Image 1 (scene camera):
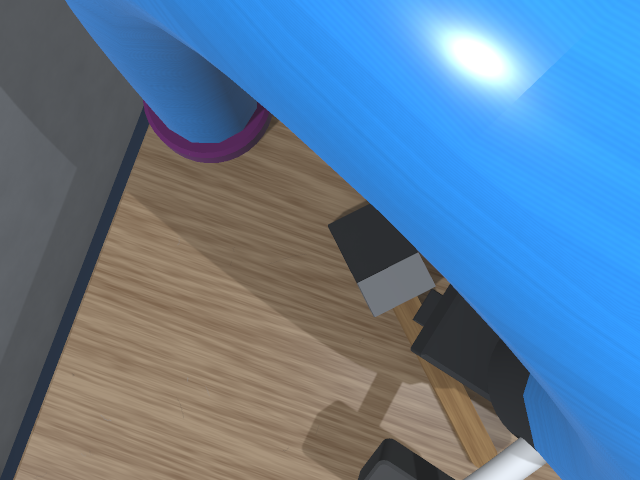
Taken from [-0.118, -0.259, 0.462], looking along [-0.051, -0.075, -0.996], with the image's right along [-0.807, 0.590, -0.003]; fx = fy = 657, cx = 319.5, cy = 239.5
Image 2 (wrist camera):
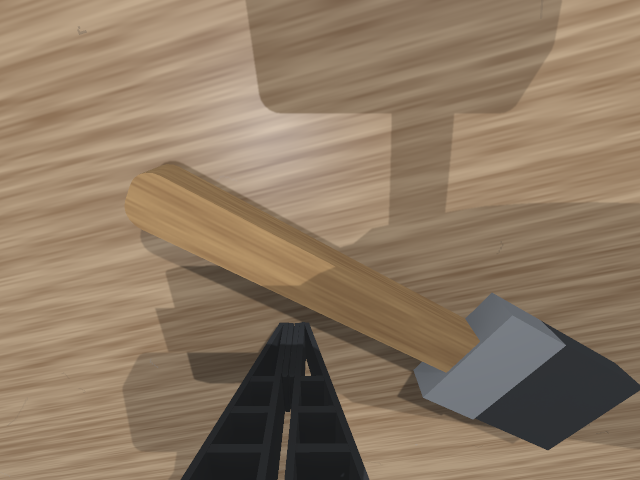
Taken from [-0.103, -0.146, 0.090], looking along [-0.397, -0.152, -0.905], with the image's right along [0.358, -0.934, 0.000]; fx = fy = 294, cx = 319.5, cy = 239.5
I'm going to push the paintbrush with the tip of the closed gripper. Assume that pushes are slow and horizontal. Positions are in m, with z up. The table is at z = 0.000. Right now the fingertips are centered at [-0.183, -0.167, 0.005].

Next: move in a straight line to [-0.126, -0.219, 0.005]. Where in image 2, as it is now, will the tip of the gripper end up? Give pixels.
[500, 261]

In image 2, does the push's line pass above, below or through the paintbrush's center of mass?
Above it

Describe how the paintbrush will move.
It slides, and turns clockwise by about 40° (seen from above).
